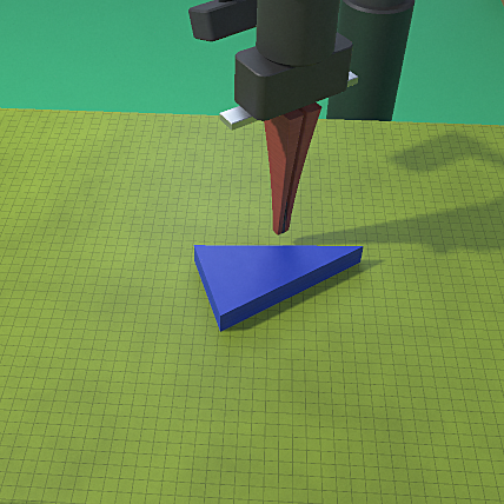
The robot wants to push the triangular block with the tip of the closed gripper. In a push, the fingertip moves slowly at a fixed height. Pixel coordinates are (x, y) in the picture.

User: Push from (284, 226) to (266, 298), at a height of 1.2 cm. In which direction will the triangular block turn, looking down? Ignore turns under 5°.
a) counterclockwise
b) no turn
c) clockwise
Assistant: c
